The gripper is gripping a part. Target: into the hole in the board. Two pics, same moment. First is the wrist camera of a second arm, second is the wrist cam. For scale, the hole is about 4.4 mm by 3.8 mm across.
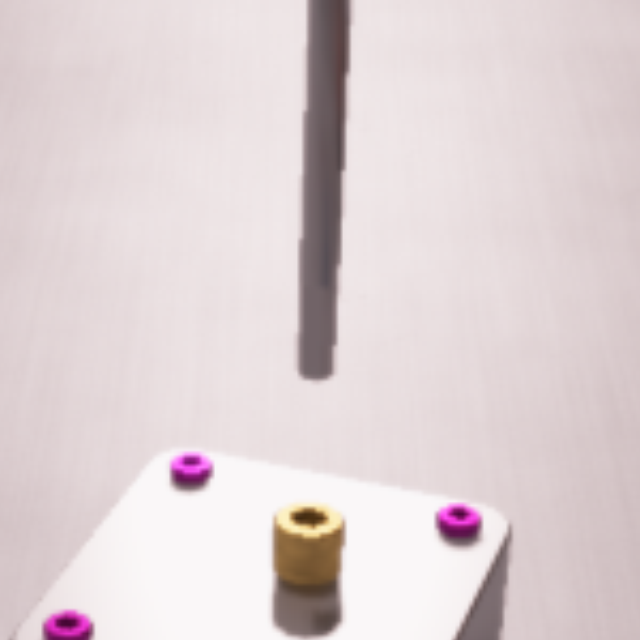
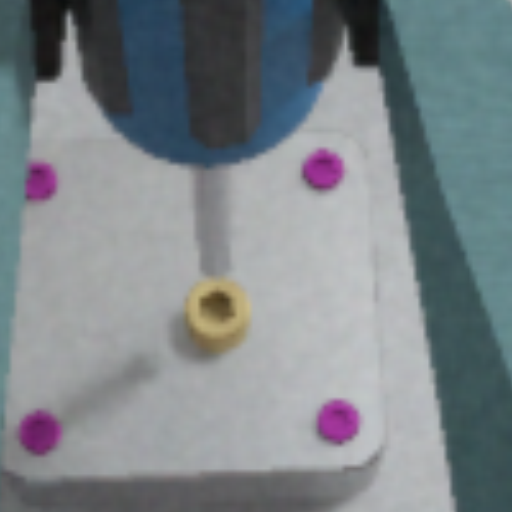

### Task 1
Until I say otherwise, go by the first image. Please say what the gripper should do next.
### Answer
It's lined up and straight, so slide it straight in.
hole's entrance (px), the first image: (309, 517)
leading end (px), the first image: (315, 374)
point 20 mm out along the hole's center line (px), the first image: (316, 339)
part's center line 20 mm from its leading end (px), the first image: (322, 179)
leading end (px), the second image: (215, 264)
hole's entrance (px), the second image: (217, 307)
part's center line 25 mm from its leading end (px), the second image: (211, 183)
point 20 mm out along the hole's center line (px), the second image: (215, 252)
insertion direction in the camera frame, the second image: [0.04, 0.35, 0.94]
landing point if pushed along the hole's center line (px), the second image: (217, 307)
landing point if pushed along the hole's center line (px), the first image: (309, 517)
